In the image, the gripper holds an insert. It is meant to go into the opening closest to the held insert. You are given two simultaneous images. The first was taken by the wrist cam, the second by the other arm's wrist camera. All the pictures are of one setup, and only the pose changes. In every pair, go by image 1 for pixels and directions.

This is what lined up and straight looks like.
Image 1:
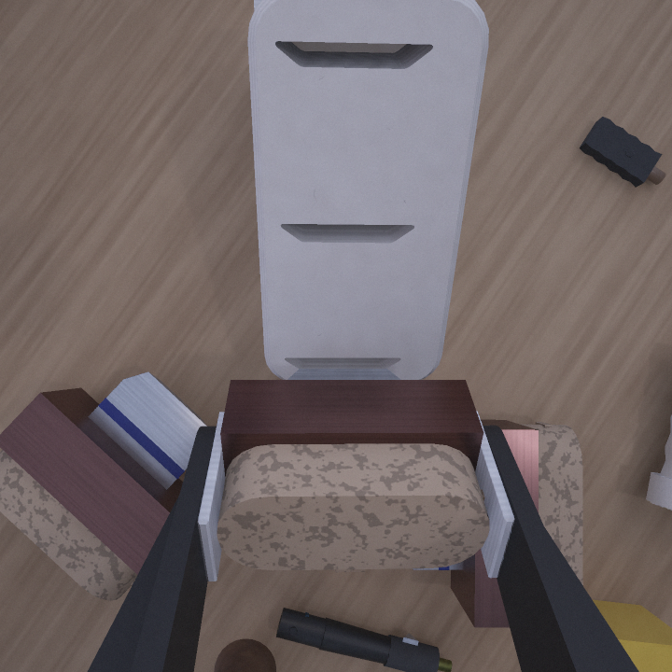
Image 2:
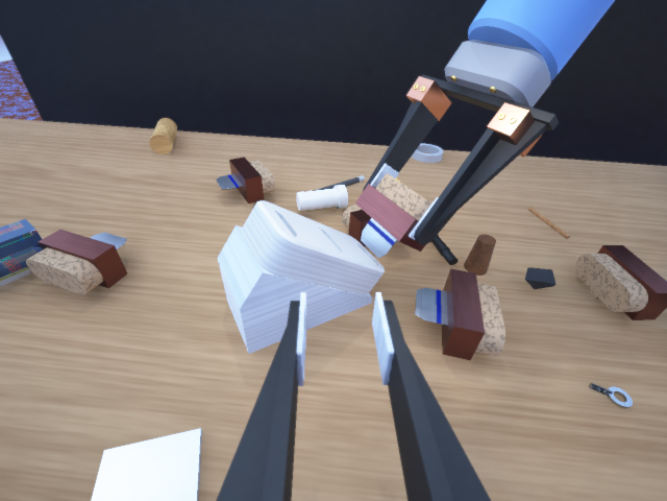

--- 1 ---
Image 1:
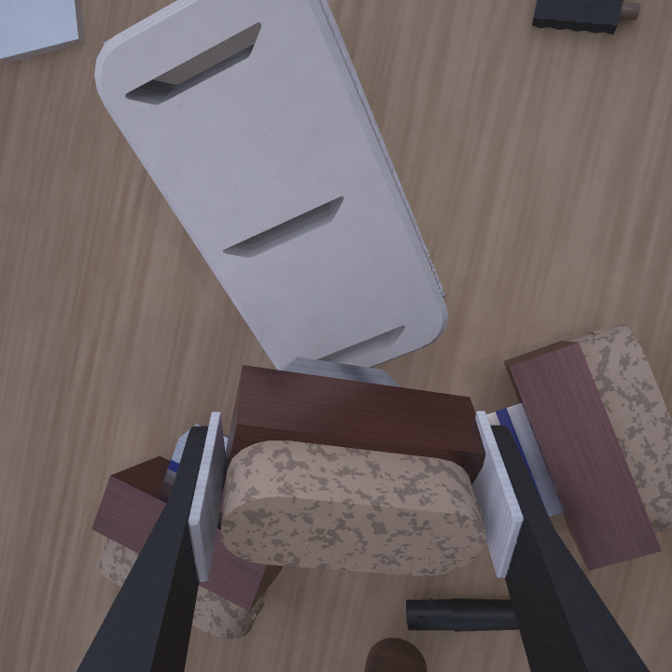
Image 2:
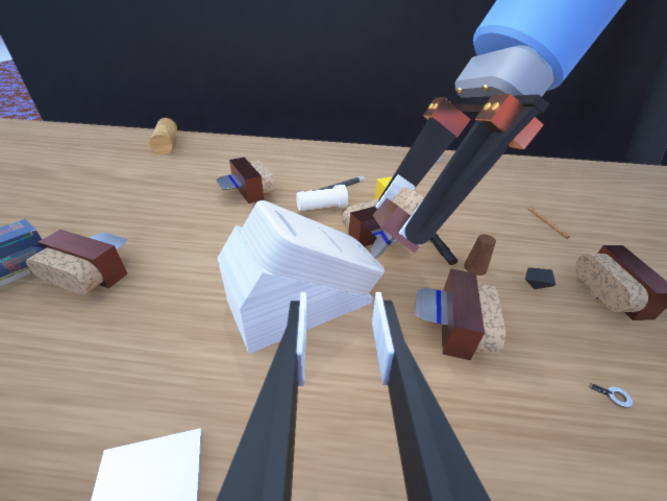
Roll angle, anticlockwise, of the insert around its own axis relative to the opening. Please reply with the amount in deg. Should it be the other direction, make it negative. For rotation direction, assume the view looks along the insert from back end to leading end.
-38
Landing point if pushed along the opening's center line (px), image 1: (338, 361)
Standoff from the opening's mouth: 0.3 cm

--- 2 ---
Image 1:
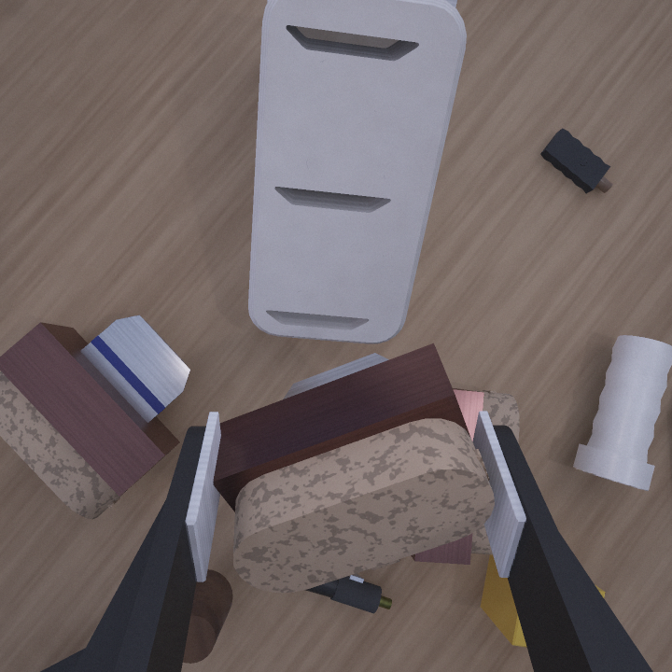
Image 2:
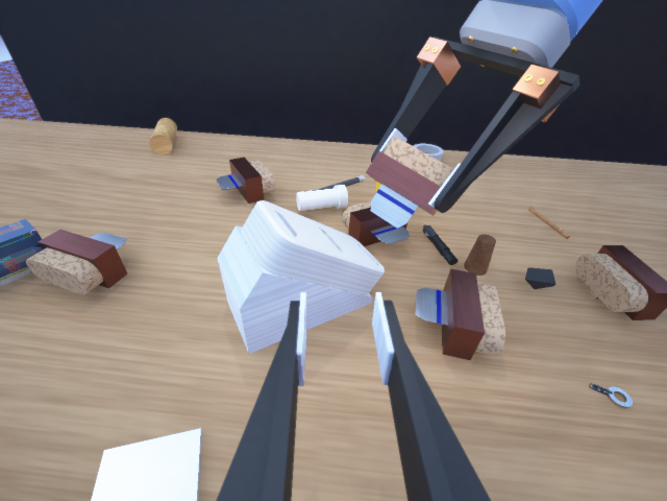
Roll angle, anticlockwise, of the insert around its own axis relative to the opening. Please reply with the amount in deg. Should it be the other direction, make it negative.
29
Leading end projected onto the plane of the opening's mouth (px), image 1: (332, 318)
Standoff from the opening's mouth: 3.0 cm
